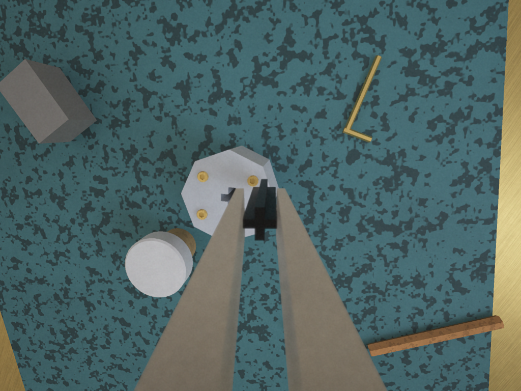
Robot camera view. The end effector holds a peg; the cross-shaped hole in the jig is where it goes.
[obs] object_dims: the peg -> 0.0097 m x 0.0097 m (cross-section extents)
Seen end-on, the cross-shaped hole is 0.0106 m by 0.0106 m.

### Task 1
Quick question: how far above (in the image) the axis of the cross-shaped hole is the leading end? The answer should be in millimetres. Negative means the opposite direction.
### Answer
6.6

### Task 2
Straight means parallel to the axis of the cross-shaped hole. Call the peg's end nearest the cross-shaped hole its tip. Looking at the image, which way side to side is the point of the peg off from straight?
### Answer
Left

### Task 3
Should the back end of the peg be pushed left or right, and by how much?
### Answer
Left, 4°

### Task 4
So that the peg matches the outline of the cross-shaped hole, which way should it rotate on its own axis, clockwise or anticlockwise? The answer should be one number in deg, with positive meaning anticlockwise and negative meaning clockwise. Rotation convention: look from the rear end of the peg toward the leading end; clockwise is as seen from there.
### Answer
-4
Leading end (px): [264, 189]
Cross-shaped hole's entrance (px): [231, 198]
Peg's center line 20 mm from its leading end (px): [262, 200]
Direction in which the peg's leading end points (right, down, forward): [0.04, -0.21, 0.98]
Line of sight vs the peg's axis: 11 degrees
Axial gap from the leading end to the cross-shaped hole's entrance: 10.2 mm
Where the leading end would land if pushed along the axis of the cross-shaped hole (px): [266, 185]
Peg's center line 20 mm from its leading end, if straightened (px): [258, 200]
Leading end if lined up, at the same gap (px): [226, 203]
